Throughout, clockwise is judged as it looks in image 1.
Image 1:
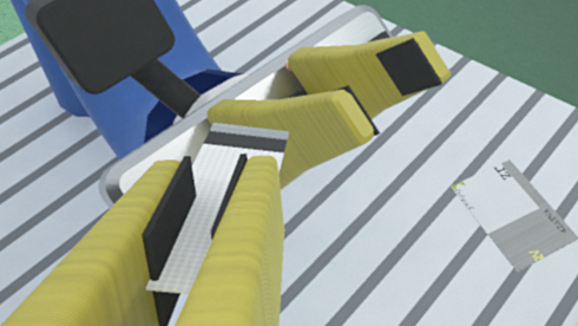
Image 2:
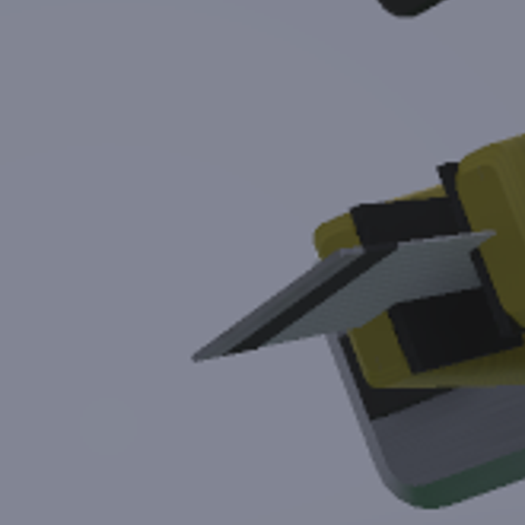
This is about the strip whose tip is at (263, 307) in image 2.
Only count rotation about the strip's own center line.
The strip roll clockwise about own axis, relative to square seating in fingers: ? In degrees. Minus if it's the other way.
10.4

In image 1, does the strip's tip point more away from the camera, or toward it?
away

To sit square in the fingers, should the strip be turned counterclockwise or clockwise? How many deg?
counterclockwise, 10.4°
